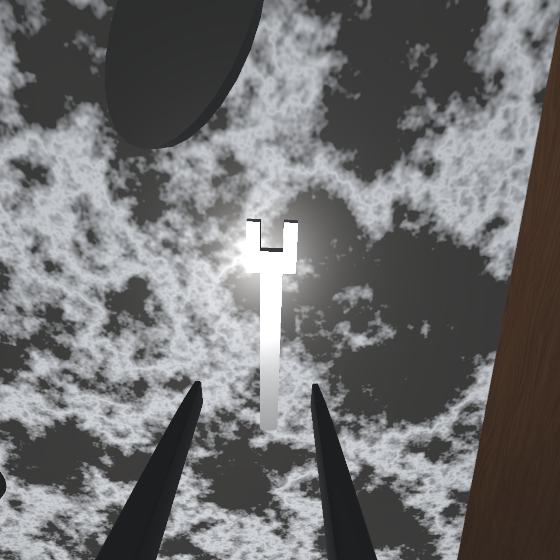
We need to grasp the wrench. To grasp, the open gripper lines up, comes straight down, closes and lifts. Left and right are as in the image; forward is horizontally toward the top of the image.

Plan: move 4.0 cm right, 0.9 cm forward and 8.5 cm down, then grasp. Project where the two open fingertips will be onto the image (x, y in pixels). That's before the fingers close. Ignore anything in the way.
(277, 304) and (353, 305)

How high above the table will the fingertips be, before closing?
0.2 cm

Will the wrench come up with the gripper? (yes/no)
no

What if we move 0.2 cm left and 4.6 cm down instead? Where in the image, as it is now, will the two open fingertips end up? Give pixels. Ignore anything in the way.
(215, 342) and (302, 344)

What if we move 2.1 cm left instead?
(162, 391) and (272, 394)
